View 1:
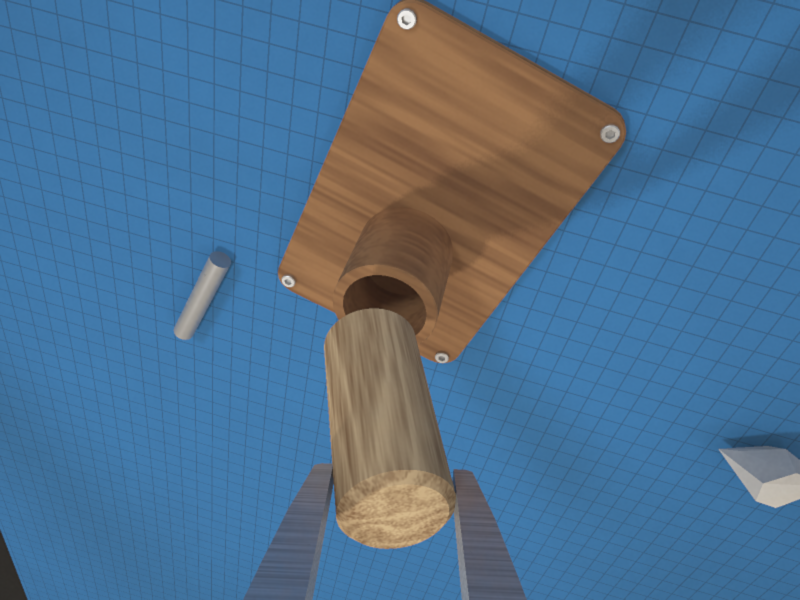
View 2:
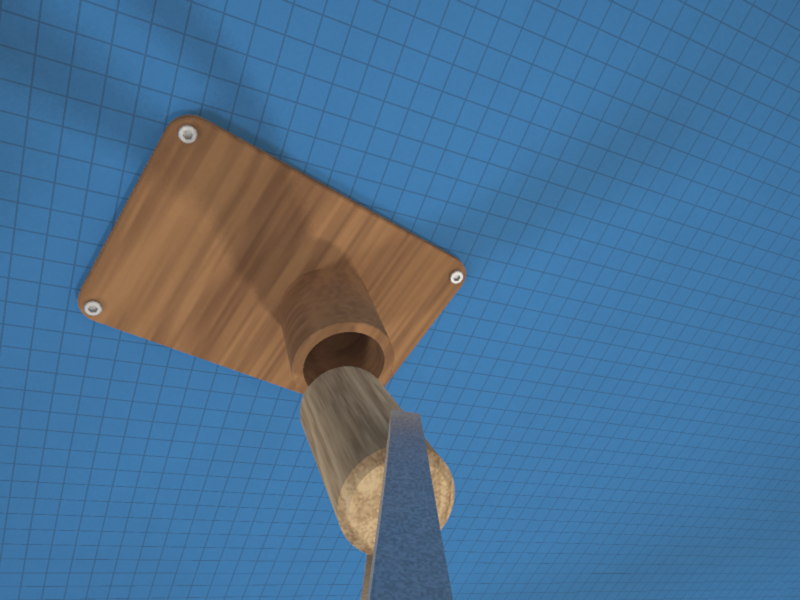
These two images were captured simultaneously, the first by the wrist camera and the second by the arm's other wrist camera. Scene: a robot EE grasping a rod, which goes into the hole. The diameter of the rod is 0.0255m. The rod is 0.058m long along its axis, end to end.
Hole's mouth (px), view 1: (384,310)
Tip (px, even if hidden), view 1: (369,340)
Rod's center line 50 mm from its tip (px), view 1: (393,487)
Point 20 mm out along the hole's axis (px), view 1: (368,353)
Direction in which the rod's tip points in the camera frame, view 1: [-0.14, -0.58, 0.80]
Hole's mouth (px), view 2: (344,366)
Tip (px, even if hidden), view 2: (343,406)
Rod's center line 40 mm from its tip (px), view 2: (378,468)
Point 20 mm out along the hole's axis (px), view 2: (358,407)
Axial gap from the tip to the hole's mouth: 19.7 mm
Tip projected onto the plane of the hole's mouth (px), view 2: (330,365)
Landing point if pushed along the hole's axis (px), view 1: (385,298)
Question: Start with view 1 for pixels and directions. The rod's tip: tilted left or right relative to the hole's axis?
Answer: Left
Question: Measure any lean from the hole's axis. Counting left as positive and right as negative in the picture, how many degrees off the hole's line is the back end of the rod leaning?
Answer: -18.4°
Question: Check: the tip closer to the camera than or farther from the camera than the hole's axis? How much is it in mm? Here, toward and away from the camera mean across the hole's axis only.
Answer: Closer, 4.4 mm
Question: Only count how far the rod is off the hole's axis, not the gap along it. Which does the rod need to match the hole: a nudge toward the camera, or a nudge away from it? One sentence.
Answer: It needs a nudge away from the camera.
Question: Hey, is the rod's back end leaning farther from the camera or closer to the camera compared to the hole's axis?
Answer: Closer
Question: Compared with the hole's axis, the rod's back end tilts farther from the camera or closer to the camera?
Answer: Closer
